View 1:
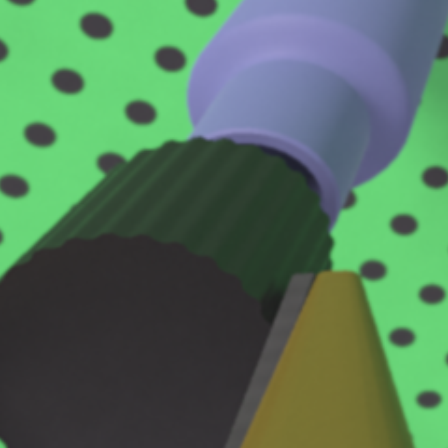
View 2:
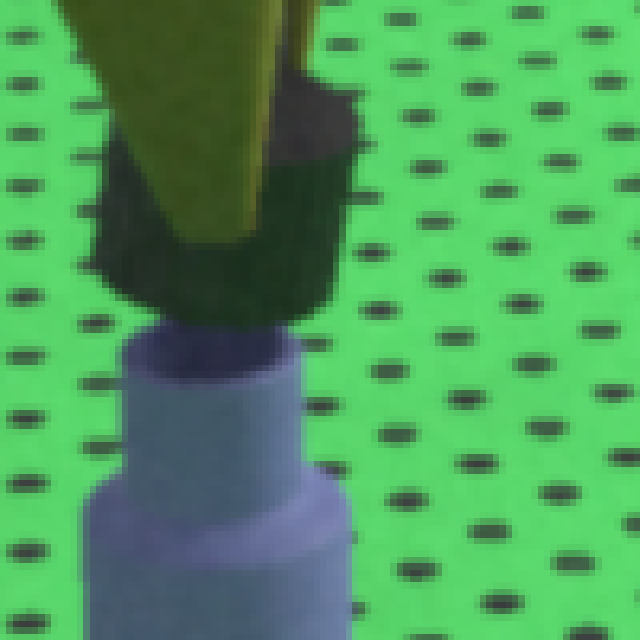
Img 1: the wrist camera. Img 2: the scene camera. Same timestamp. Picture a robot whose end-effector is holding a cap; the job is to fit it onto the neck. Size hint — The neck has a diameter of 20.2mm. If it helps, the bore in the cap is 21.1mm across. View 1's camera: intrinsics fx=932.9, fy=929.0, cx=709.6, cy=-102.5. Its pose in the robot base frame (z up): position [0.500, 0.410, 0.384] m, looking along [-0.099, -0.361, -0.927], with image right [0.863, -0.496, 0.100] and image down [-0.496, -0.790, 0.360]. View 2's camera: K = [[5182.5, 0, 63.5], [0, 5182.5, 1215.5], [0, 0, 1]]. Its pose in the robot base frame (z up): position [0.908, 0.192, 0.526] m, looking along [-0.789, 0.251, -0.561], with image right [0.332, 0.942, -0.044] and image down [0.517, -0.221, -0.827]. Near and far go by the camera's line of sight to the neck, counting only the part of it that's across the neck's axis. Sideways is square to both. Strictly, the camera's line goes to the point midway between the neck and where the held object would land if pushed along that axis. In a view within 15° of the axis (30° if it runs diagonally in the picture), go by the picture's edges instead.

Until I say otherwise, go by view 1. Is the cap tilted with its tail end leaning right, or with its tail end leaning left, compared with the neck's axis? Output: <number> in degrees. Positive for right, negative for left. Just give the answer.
-4
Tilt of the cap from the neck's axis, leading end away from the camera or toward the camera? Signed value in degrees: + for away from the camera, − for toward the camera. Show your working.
If it were straight, the cap would be seen about 45° from end-on
It's seen about 36° from end-on
Its tail end leans 45 - 36 = 9° toward the camera, so its leading end points away from the camera
Final answer: 9
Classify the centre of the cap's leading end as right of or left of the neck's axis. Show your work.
Leading end at [208, 248], neck at [251, 200]
Gap along the axis ≈ 8.1 mm
Pushed straight on, it lands at [235, 200]
Its miss has a component of 14.6 px left
Scale that way ≈ 8.79 px/mm
Offset = 14.6 / 8.79 = 1.7 mm
Final answer: Left
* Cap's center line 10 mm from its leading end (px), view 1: [168, 304]
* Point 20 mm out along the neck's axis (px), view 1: [180, 333]
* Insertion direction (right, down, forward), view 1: [-0.10, -0.36, 0.93]
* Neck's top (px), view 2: [209, 348]
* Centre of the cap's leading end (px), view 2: [212, 271]
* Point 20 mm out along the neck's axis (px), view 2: [204, 174]
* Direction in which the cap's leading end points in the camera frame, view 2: [-0.12, 0.79, 0.60]
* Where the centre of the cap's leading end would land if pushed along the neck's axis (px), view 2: [214, 341]
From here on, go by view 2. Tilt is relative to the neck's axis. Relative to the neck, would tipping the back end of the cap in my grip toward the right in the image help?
No
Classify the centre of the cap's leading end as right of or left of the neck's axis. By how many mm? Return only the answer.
0.6 mm right
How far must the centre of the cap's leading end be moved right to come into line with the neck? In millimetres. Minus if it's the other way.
-0.6
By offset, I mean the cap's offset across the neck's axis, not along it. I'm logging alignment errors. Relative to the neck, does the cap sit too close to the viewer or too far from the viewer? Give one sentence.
It sits too far from the viewer.
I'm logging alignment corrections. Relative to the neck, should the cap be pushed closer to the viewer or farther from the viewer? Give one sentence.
It should be pushed closer to the viewer.
